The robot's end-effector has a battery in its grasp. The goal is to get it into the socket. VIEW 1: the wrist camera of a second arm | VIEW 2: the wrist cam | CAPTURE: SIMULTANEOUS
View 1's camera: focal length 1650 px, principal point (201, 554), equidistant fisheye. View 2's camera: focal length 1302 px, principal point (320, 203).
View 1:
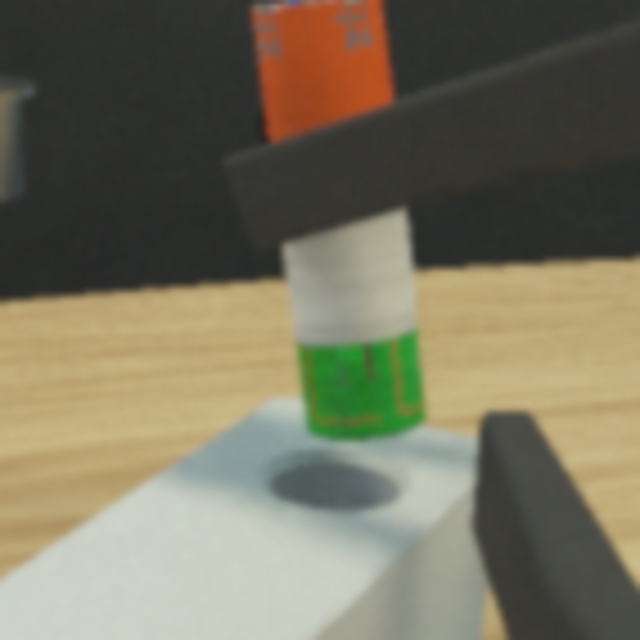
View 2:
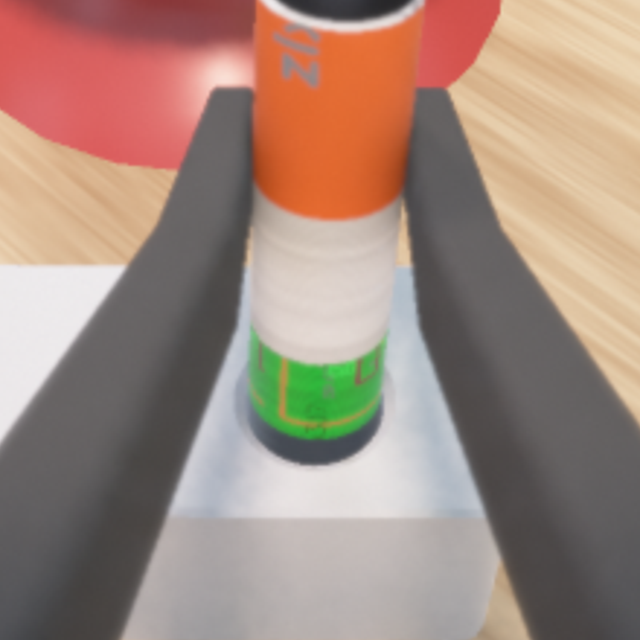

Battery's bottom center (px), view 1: (367, 426)
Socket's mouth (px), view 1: (335, 478)
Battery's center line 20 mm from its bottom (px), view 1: (348, 258)
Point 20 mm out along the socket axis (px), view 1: (343, 320)
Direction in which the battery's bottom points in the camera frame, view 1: [0.13, 0.94, 0.31]
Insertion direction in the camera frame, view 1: [-0.02, 0.89, 0.45]
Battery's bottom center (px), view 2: (314, 390)
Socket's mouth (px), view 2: (314, 397)
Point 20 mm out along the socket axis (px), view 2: (314, 295)
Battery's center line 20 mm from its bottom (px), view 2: (323, 251)
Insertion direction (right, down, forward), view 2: [0.00, 0.64, 0.77]
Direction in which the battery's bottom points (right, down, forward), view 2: [-0.05, 0.78, 0.63]
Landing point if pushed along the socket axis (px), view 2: (315, 426)
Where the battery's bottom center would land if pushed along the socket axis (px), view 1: (363, 485)
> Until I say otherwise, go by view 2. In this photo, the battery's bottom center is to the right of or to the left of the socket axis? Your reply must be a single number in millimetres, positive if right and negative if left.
0
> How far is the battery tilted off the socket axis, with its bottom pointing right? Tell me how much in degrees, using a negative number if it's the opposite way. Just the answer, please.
-3
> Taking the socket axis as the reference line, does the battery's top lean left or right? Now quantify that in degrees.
3° right
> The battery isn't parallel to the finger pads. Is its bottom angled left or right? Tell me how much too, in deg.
3° left
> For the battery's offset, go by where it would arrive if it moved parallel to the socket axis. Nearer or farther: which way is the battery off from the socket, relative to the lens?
Nearer
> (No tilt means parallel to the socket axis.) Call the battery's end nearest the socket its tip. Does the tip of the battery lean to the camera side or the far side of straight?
It leans to the camera side, by 11°.
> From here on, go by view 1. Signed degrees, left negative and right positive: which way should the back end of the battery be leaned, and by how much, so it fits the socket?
+9°
